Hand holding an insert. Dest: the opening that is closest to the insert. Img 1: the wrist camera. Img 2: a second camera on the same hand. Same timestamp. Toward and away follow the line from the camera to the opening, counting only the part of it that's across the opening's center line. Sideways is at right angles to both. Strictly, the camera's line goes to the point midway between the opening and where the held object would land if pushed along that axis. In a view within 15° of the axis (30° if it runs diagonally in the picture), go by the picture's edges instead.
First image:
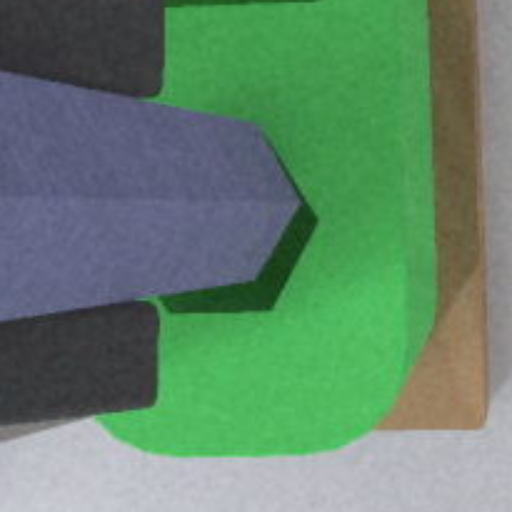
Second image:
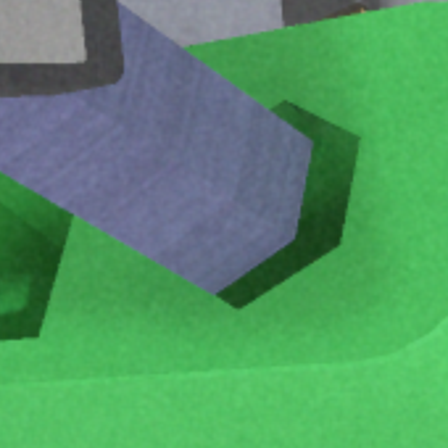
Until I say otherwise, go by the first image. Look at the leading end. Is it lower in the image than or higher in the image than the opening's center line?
higher
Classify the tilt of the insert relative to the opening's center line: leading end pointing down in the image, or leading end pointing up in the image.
down
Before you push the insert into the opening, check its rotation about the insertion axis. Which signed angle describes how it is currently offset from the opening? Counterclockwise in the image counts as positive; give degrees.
-3°
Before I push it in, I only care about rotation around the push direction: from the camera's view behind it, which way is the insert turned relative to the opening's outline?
Clockwise
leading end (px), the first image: [212, 200]
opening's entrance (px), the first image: [216, 223]
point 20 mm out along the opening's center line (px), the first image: [173, 240]
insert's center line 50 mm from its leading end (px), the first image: [26, 197]
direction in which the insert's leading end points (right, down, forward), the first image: [0.16, 0.00, 0.99]
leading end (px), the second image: [233, 198]
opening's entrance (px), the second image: [262, 201]
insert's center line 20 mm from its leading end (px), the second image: [93, 107]
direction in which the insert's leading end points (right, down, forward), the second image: [0.59, 0.47, 0.66]
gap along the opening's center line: 1.2 mm
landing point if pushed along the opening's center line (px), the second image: [240, 204]
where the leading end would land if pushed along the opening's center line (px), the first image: [214, 200]
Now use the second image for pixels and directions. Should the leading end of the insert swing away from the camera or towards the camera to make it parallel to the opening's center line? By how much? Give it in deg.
away, 1°
